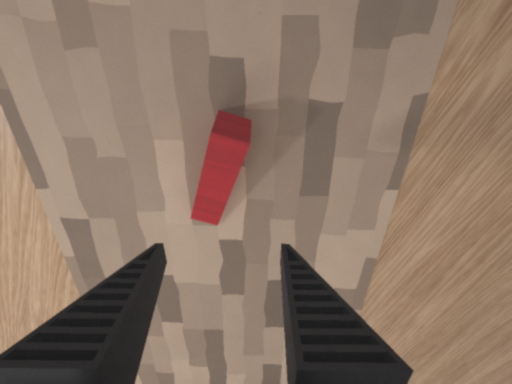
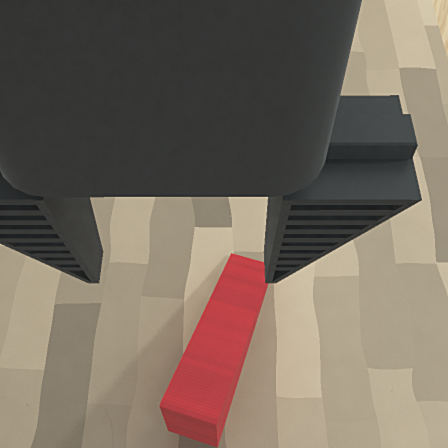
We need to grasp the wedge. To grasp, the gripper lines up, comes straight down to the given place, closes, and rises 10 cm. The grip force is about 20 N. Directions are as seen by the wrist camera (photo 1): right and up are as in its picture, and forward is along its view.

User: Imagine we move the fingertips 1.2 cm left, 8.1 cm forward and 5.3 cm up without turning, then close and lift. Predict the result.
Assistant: It's held firmly, and lifts cleanly.

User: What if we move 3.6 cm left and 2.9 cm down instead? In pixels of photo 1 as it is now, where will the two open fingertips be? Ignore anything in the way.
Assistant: (91, 313) and (206, 313)

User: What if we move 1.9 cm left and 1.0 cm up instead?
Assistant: (126, 233) and (241, 233)

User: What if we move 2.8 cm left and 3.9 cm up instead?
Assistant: (107, 173) and (222, 173)

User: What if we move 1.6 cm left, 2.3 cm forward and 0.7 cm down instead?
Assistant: (149, 257) and (249, 258)
